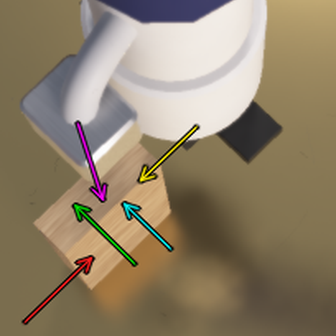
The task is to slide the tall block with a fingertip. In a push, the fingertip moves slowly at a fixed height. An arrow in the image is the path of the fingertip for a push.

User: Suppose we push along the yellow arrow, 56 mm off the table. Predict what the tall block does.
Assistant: It slides along with almost no turn.
